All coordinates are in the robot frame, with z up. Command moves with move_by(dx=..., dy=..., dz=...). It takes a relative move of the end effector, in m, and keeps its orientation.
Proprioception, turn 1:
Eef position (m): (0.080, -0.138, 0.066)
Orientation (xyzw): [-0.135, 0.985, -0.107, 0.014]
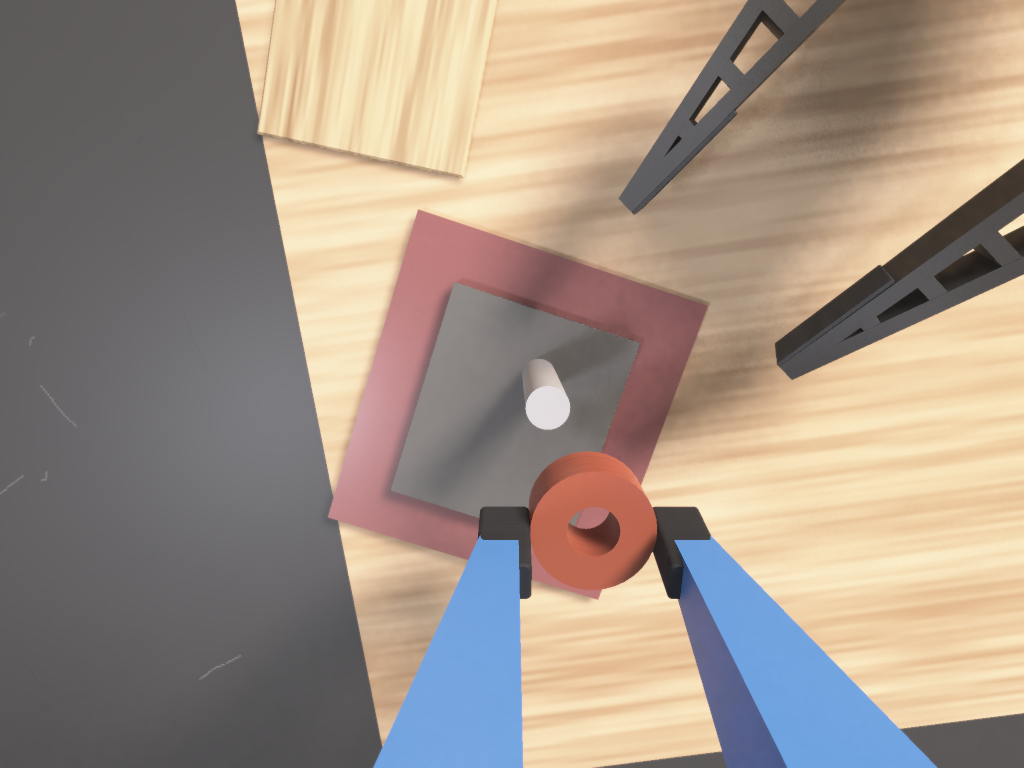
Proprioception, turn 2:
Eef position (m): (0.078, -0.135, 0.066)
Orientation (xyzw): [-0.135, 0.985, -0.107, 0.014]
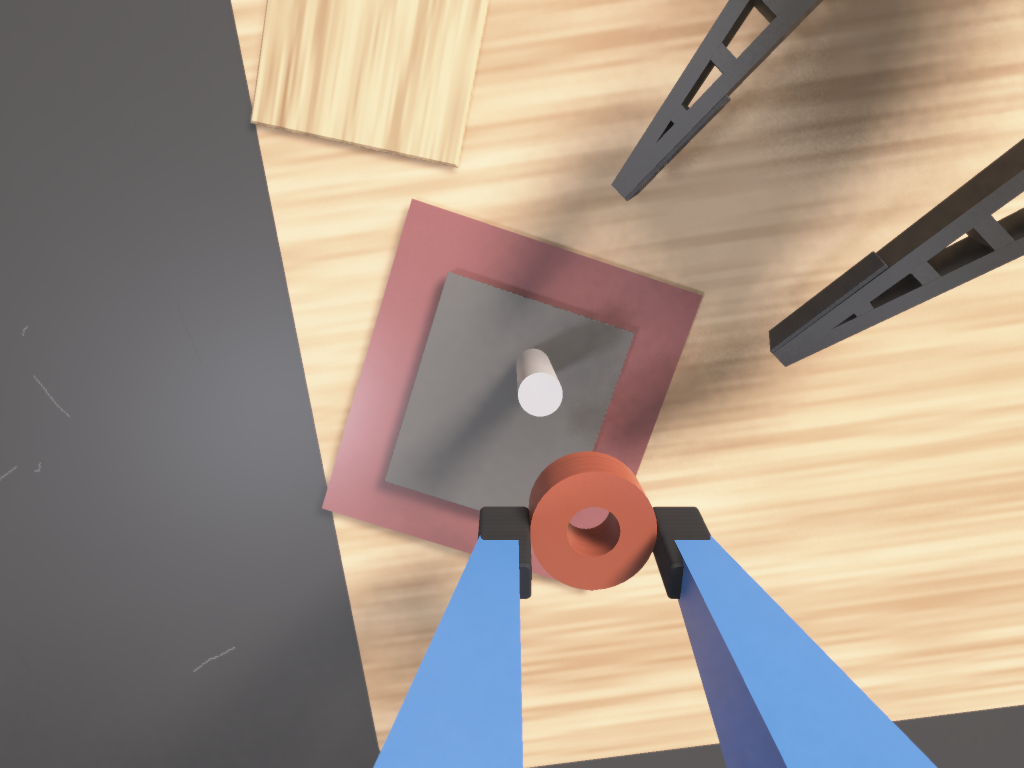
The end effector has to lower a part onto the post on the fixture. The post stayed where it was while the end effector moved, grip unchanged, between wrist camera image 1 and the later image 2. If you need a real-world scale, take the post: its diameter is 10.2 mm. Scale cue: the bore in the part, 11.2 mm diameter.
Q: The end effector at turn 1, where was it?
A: (0.080, -0.138, 0.066)
